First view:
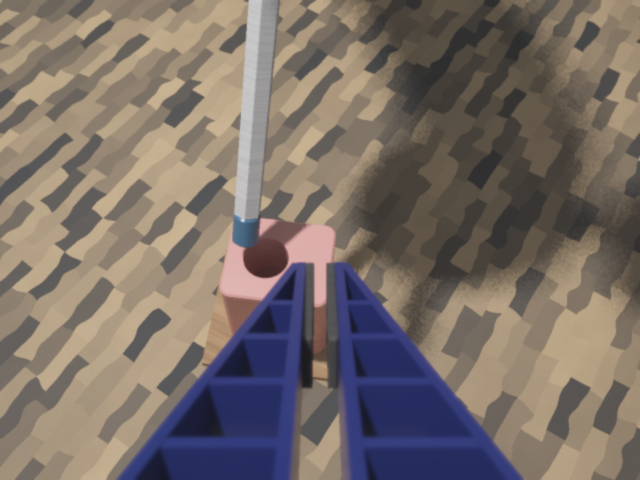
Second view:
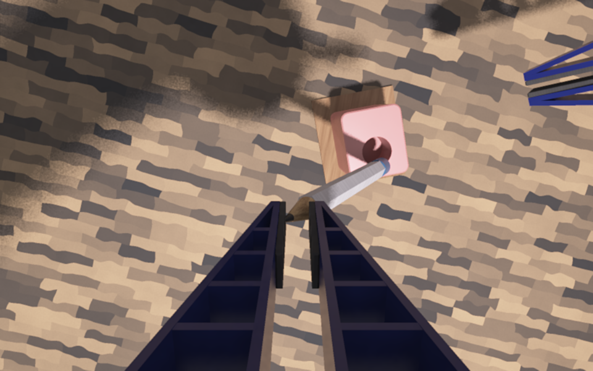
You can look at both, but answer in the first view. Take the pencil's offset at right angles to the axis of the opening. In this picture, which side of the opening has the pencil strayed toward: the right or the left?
It has strayed toward the left.
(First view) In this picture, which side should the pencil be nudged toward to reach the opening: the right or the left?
It should be nudged toward the right.
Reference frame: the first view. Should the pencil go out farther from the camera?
No
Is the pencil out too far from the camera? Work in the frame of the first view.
Yes
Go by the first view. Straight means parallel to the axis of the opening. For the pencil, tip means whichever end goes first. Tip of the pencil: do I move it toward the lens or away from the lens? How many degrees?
Away from the lens, 26°
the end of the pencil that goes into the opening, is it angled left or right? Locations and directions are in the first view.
left
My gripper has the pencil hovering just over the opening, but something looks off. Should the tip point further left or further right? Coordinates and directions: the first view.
Further right.
